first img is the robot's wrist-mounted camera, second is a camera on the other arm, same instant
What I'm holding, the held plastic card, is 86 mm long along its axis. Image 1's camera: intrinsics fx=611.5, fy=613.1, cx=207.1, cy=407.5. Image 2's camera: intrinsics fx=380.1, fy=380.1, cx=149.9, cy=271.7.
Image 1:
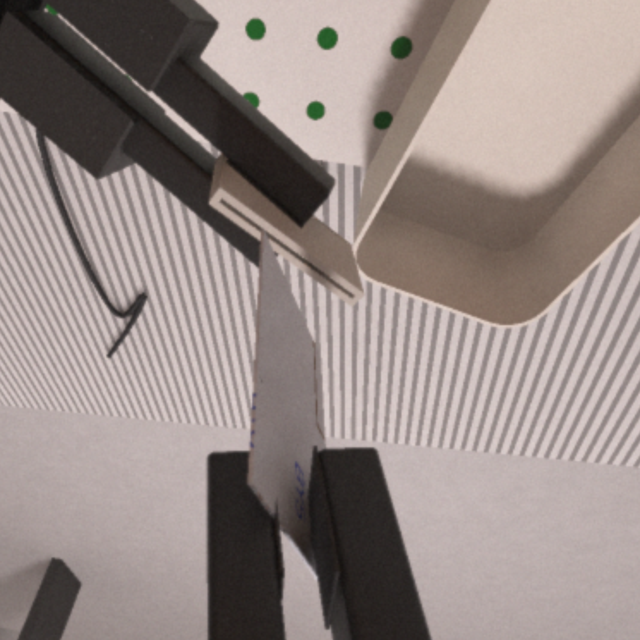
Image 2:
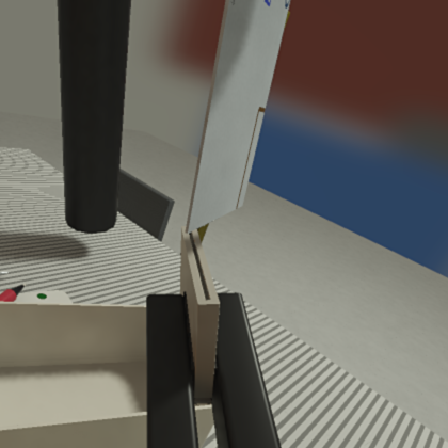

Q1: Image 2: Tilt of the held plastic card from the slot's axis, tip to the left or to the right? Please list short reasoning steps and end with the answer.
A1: Tip at (218, 217)
50 mm back along its center line: (252, 53)
If it were straight, that would be at (229, 50)
The difference has a component of 24.0 px to the right
At about 3.54 px/mm, that's 24.0 / 3.54 = 6.8 mm
Its back end leans asin(6.8 / 50) = 8° that way, so its tip points to the left
=> left
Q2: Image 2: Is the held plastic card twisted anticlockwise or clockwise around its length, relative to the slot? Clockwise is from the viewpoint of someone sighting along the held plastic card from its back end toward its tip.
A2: clockwise
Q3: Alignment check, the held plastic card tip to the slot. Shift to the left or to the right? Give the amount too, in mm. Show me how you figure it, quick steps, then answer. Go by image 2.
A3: Tip at (218, 217), slot at (196, 257)
Gap along the axis ≈ 11.3 mm
Pushed straight in, it lands at (216, 247)
Its miss has a component of 19.0 px to the right
Scale that way ≈ 2.87 px/mm
Offset = 19.0 / 2.87 = 6.6 mm
=> left, 6.6 mm
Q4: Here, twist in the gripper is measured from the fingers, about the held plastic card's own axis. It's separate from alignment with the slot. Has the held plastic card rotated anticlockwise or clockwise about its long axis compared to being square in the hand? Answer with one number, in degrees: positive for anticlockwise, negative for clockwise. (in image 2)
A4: +23
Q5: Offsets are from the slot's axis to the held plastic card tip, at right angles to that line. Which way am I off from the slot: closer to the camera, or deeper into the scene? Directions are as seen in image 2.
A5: Deeper into the scene.
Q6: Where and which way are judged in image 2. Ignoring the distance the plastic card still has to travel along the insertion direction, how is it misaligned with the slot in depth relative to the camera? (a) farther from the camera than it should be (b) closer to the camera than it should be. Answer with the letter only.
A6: a
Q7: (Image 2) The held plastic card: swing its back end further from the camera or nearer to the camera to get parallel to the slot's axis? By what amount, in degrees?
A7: nearer, 6°
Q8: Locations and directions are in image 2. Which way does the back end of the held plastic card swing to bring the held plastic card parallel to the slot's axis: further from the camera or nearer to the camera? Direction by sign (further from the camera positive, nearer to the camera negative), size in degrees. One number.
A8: -6
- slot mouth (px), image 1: (290, 250)
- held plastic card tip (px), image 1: (294, 299)
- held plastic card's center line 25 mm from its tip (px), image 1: (294, 355)
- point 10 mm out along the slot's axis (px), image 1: (291, 265)
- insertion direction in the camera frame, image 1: [0.06, -0.64, 0.77]
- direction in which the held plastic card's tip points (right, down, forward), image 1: [0.09, -0.76, 0.65]
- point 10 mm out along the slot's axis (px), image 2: (197, 229)
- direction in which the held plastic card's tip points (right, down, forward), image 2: [-0.13, 0.91, 0.40]
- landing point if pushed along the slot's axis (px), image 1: (292, 282)
